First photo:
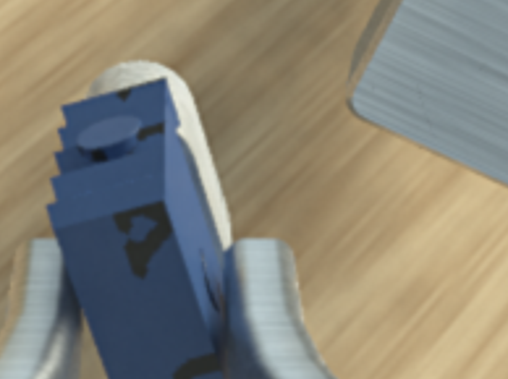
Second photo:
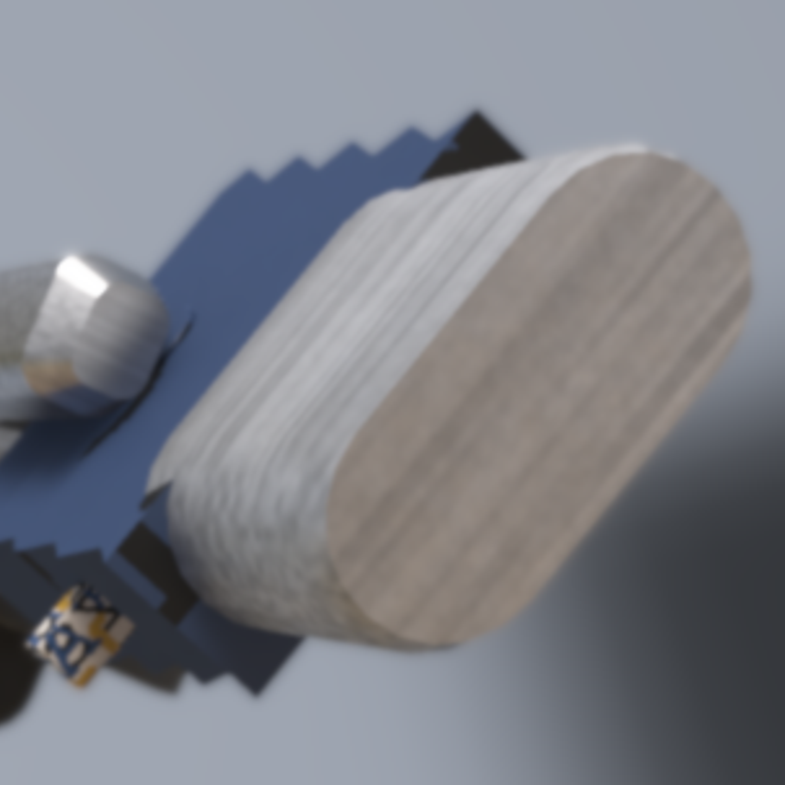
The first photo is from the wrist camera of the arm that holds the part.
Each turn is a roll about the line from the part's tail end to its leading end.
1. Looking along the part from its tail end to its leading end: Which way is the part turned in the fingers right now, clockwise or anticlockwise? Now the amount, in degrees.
17° anticlockwise
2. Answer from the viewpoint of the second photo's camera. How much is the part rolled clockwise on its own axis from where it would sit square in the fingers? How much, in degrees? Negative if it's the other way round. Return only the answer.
+17
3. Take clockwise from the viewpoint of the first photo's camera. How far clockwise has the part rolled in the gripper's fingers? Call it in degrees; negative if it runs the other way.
-17
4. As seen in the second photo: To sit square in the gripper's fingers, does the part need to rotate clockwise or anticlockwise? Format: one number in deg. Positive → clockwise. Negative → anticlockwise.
-17
